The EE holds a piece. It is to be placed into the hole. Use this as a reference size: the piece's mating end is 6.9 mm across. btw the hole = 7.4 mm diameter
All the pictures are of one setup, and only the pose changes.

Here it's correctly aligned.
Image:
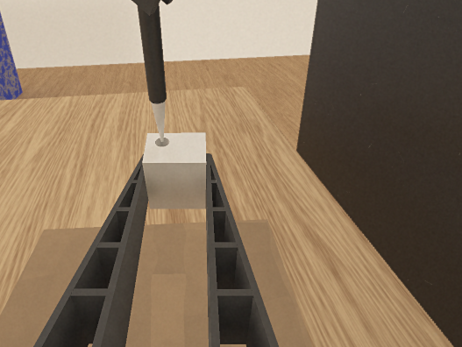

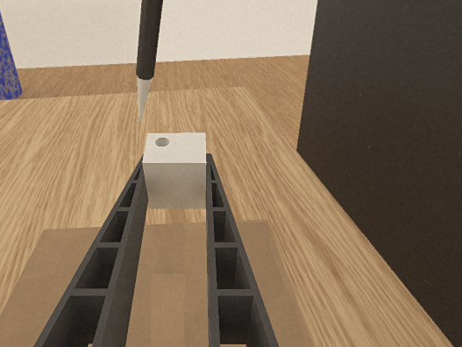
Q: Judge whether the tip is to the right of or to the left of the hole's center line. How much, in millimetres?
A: Left, 9.6 mm

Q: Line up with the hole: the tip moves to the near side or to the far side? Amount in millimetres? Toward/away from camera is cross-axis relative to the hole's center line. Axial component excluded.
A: Near side, 6.0 mm

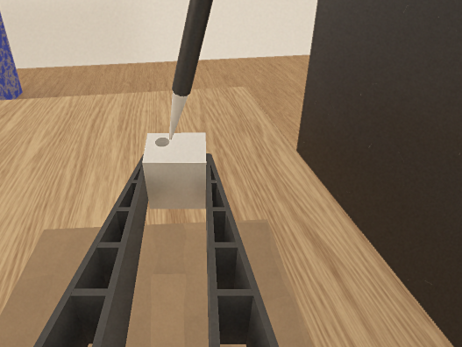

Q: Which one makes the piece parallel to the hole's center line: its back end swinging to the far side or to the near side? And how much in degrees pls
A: Near side, 3.1°

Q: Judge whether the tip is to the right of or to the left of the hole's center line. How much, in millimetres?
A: Right, 4.0 mm

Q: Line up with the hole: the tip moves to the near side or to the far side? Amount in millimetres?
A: Far side, 10.3 mm

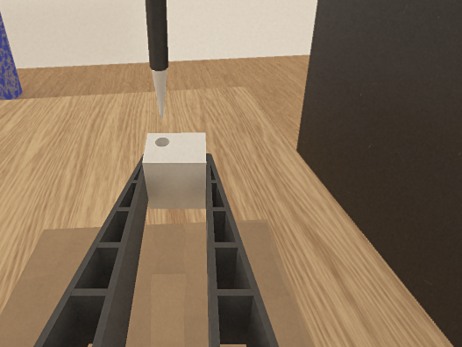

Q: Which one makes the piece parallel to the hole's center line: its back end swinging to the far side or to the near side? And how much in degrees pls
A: Near side, 5.3°

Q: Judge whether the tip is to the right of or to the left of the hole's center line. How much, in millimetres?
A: Right, 1.0 mm

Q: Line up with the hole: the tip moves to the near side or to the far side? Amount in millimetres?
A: Far side, 1.0 mm

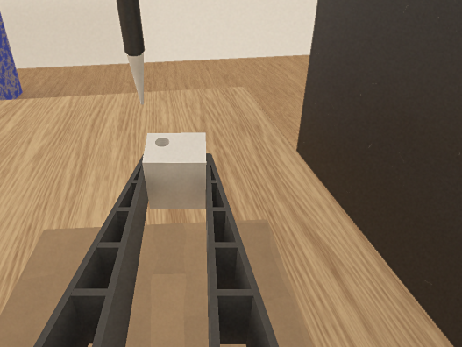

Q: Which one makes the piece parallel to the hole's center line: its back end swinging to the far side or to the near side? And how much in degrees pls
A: 0.0°

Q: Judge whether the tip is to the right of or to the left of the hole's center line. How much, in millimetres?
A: Left, 7.3 mm

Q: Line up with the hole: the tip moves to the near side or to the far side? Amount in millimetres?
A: Far side, 0.6 mm

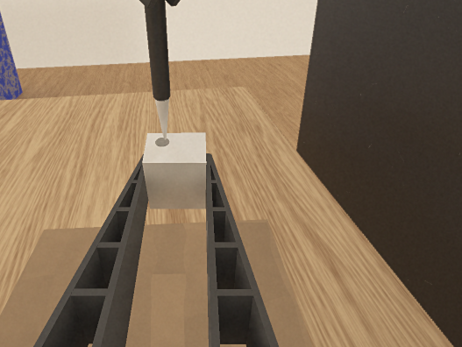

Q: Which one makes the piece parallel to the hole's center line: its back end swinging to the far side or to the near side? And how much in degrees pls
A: Near side, 1.1°

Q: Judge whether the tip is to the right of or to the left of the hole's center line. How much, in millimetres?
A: Right, 1.6 mm

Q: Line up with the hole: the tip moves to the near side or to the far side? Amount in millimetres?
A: Near side, 2.2 mm

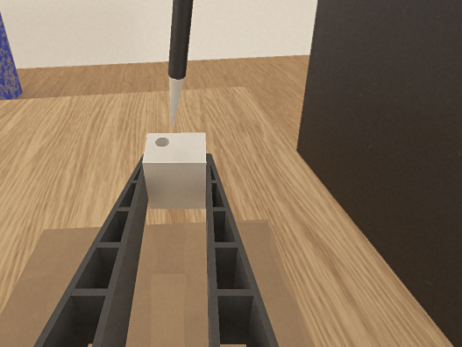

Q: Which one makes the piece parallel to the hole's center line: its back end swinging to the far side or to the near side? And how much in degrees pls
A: Near side, 9.7°

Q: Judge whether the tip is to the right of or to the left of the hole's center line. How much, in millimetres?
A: Right, 5.8 mm

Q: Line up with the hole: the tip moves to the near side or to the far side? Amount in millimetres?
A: Near side, 0.1 mm

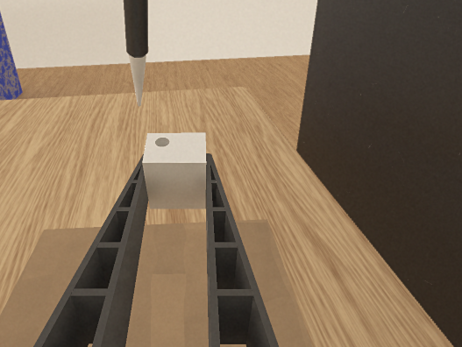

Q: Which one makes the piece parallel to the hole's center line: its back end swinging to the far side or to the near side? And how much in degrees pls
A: Far side, 4.1°

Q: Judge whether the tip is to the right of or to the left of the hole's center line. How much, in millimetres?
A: Left, 8.5 mm

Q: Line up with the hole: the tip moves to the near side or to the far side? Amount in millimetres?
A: Far side, 7.7 mm
